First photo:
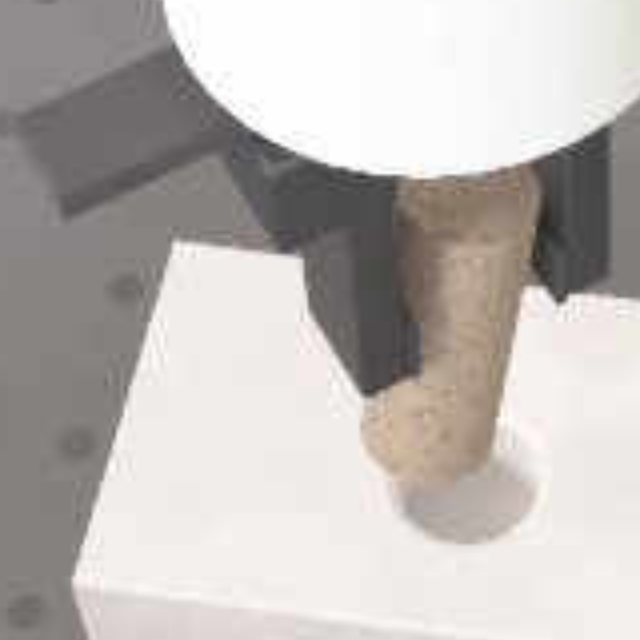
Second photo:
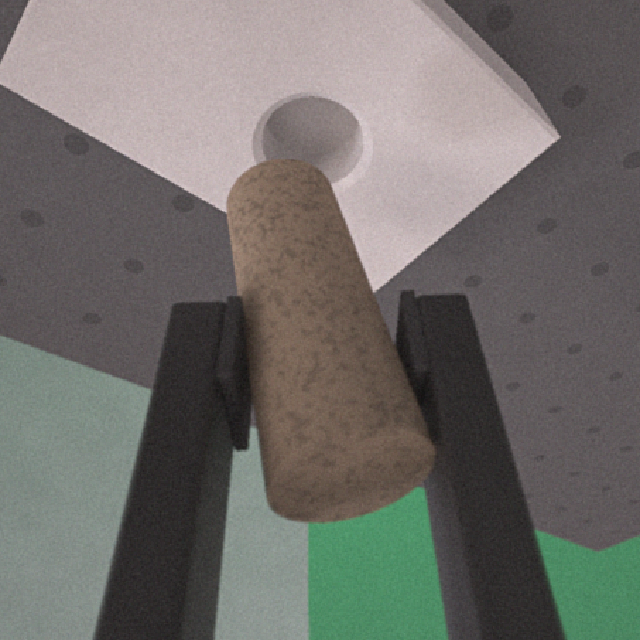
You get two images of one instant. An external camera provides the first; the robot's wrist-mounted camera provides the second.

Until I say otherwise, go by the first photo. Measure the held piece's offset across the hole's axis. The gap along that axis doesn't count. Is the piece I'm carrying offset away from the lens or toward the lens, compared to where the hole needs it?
It's offset toward the lens.
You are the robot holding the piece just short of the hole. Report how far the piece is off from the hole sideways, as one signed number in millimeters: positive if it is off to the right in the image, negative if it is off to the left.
-6 mm
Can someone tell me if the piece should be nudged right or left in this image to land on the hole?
It should be nudged right.
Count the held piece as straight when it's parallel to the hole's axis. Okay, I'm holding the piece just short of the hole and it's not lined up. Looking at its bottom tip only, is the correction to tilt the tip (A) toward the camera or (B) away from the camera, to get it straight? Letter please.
B
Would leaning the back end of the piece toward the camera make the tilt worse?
No
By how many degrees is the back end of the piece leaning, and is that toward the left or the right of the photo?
9°, toward the right.
